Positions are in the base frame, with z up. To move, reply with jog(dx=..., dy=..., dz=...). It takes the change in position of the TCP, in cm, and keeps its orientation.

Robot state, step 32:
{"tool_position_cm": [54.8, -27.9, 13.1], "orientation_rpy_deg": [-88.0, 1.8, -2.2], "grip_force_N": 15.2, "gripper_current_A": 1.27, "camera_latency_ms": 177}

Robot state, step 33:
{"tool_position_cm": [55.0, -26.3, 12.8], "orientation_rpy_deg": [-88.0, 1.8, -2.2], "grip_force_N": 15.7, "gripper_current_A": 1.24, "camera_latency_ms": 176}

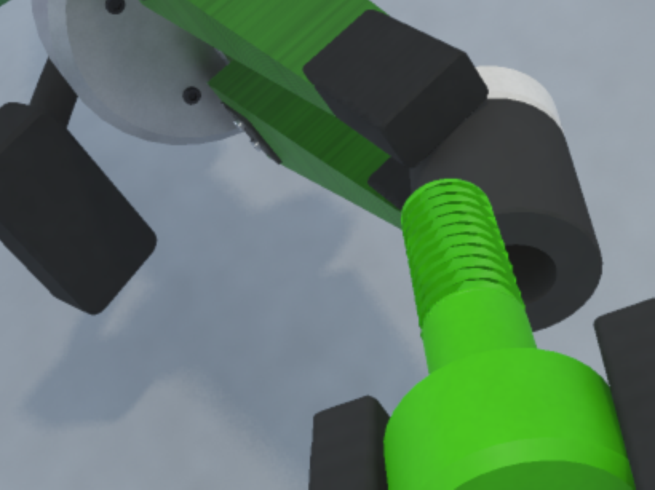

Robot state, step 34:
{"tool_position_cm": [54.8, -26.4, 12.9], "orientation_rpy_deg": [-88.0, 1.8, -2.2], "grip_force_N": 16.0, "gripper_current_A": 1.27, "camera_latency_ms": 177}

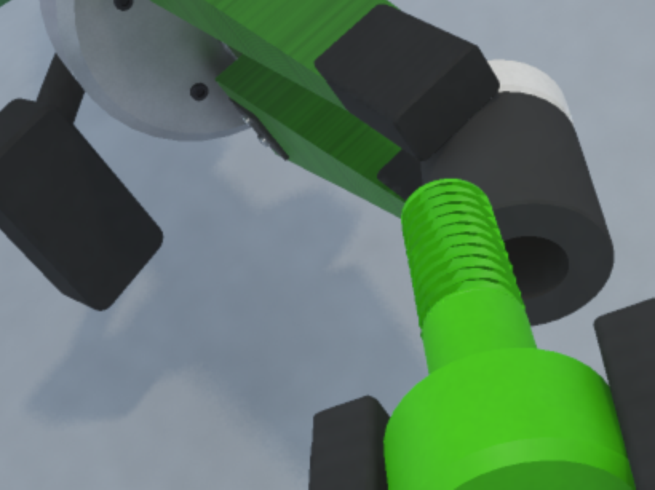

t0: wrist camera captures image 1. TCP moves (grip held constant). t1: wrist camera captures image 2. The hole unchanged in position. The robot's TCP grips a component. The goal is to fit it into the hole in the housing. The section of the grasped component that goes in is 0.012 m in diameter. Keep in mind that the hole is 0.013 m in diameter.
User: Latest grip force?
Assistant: 16.0 N
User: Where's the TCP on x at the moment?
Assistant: 54.8
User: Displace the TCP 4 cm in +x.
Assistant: jog(dx=4.0, dy=0.0, dz=0.0)
